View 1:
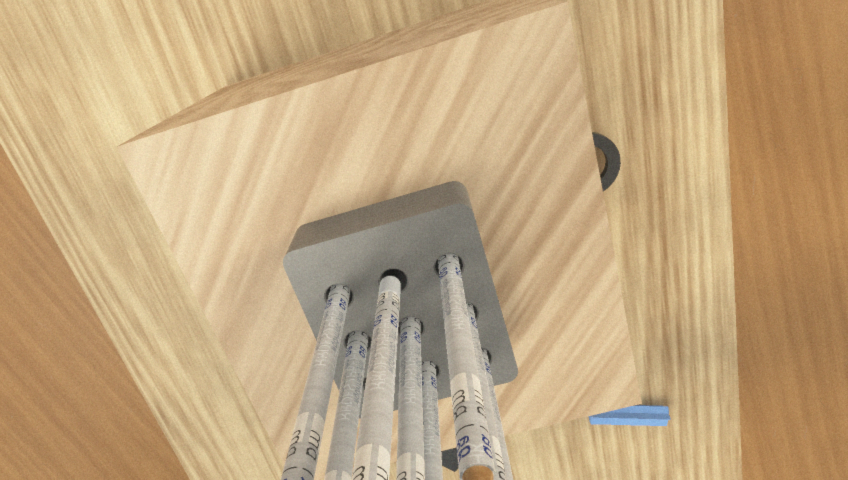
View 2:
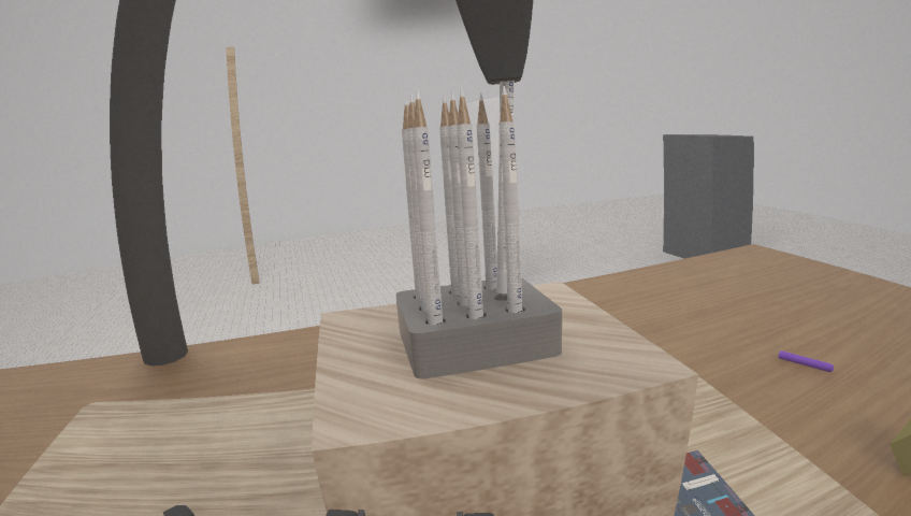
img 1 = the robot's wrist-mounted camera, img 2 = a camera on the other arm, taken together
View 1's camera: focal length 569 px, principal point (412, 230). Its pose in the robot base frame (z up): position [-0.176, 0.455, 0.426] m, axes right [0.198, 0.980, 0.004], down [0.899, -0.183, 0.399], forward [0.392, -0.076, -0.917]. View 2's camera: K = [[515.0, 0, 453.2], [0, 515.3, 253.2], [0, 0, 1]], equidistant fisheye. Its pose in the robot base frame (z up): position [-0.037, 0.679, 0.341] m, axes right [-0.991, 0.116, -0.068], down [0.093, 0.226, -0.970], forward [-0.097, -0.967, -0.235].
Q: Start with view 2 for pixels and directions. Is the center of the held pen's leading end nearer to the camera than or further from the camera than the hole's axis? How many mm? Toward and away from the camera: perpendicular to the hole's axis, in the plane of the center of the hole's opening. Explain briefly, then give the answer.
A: View 2: leading end at (502, 293), hole at (502, 297)
View 1: leading end at (390, 284), hole at (393, 281)
Let g be the gap along the axis, d the offset away from view 2's camera, and s the offset to the right in view 2
s ≈ 0.0 mm
In view 2 it looks 2.0 mm out along the axis: 0.95 g + 0.32 d = 2.0
In view 1 it looks -1.0 mm across the axis (right is positive): -1.0 d - 0.07 s = -1.0
Solving: g = 1.8 mm, d = 1.0 mm
So: further, 1.0 mm

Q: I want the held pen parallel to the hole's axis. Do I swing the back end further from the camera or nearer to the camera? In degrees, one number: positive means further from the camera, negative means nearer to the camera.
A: -1

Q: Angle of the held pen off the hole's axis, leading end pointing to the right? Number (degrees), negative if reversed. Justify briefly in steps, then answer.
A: Leading end at (502, 293)
50 mm back along its center line: (505, 197)
If it were straight, that would be at (498, 197)
The difference has a component of 7.1 px to the right
At about 2.01 px/mm, that's 7.1 / 2.01 = 3.5 mm
Its back end leans asin(3.5 / 50) = 4° that way, so its leading end points to the left
So: -4
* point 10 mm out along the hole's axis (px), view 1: (392, 296)
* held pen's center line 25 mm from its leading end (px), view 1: (386, 320)
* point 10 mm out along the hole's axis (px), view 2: (502, 278)
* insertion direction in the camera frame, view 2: [0.07, 0.97, 0.24]
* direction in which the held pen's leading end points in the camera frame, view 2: [0.00, 0.97, 0.23]
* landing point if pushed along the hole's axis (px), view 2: (502, 296)
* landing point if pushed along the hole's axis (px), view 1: (390, 281)
